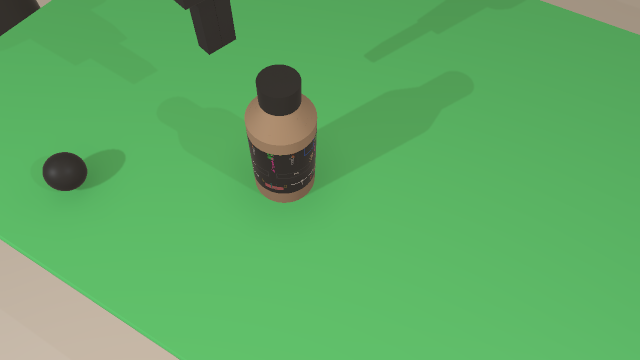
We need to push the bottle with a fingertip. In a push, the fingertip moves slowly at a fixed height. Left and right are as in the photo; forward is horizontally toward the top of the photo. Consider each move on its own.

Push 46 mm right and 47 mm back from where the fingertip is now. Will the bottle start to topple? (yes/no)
yes

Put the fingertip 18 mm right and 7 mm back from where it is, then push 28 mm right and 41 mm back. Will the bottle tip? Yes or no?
Yes

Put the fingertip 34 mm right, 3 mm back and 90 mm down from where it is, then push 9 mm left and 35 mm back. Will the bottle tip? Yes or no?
No
